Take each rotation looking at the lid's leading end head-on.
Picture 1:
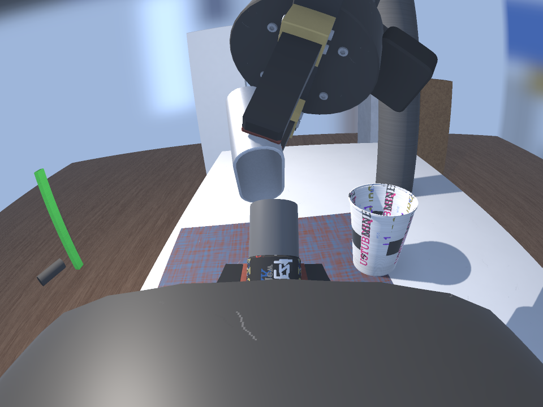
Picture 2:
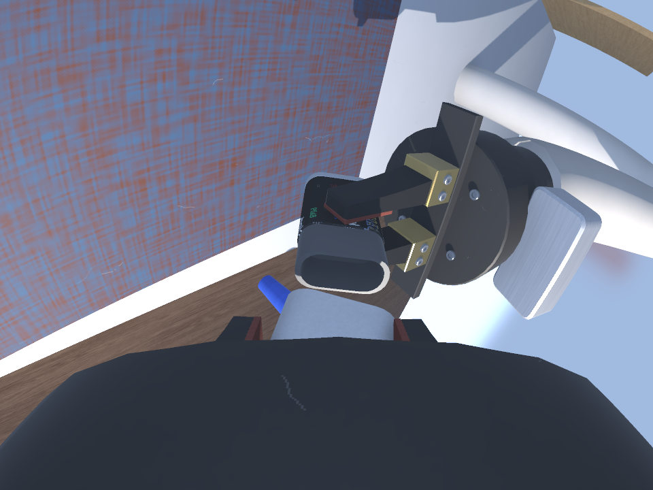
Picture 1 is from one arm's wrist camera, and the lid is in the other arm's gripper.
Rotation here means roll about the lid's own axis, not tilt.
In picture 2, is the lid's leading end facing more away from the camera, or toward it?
away
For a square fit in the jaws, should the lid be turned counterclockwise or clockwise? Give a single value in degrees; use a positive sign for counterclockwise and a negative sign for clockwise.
-7
